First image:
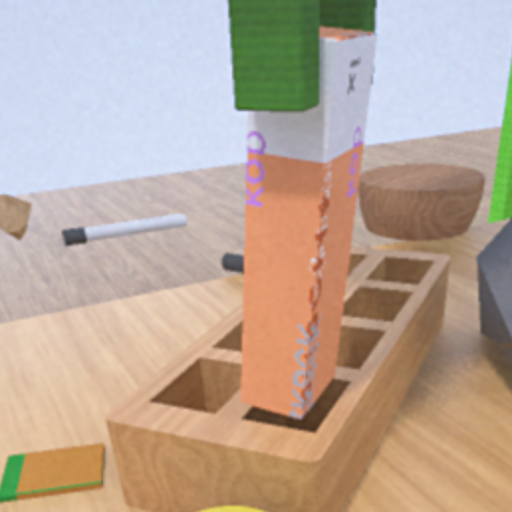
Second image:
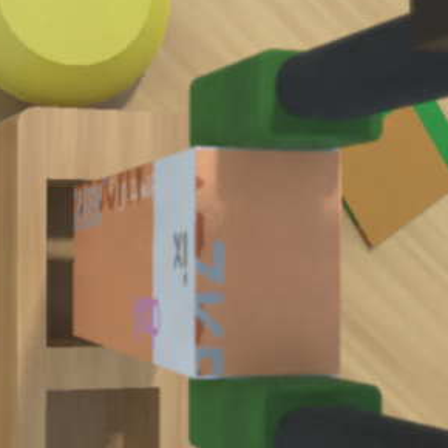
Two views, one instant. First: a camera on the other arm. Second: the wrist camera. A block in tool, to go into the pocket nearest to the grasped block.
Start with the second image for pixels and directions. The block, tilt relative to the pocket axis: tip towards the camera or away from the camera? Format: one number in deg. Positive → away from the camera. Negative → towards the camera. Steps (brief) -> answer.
Tip at (121, 261)
50 mm back along its center line: (193, 262)
If it were straight, that would be at (228, 261)
The difference has a component of 34.5 px towards the camera
At about 6.51 px/mm, that's 34.5 / 6.51 = 5.3 mm
Its back end leans asin(5.3 / 50) = 6° that way, so its tip points away from the camera
So: 6
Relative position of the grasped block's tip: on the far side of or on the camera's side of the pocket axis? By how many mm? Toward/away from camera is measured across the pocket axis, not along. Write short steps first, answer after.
The second image: tip at (121, 261), pocket at (103, 263)
The first image: tip at (289, 388), pocket at (298, 399)
Let g be the gap along the axis, d the offset away from the second image's camera, and s the offset downward in the second image
s ≈ -0.3 mm
In the second image it looks 3.2 mm out along the axis: 0.29 g + 0.96 d = 3.2
In the first image it looks 3.0 mm out along the axis: 0.87 g + 0.19 d + 0.45 s = 3.0
Solving: g = 3.1 mm, d = 2.4 mm
So: Far side, 2.4 mm
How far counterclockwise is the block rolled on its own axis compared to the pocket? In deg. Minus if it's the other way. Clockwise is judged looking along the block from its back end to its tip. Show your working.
Across its tip, its midline runs from (121, 334) to (121, 188)
Matched to the pocket, that would run from (121, 334) to (121, 188)
So it's rolled about 0°
So: 0
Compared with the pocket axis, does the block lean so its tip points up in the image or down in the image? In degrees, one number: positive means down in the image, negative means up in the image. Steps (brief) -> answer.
Tip at (121, 261)
50 mm back along its center line: (193, 262)
If it were straight, that would be at (228, 261)
The difference has a component of 0.6 px down in the image
At about 7.0 px/mm, that's 0.6 / 7.0 = 0.1 mm
Its back end leans asin(0.1 / 50) = 0° that way
So: 0
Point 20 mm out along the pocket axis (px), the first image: (296, 333)
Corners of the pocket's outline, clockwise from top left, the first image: (283, 370), (351, 381), (315, 433), (240, 419)
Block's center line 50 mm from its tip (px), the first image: (303, 204)
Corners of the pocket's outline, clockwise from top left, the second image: (46, 178), (160, 181), (159, 345), (46, 347)
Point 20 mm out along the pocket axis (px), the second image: (138, 263)
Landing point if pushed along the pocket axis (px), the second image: (116, 261)
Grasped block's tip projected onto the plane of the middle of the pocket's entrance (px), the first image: (290, 398)
